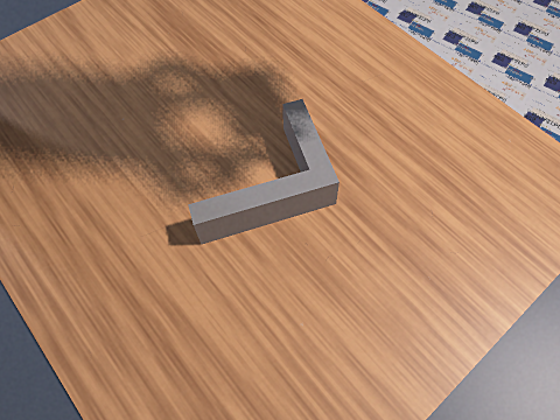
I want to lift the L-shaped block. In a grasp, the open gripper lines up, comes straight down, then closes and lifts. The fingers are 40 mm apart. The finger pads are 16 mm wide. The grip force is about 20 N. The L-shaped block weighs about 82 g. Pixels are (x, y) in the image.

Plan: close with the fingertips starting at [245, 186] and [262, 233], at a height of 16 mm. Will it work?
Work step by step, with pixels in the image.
Way in: clear.
The fingers overlap it by 17 mm from their tips.
Width at the pads: 16 mm
Once gripped, the pads press on it head-on.
Weight: about 82 g
Center of mass: [281, 180], 30 mm horizontally from the middle of where it's gripped
The pads can hold that.
Answer: Yes.
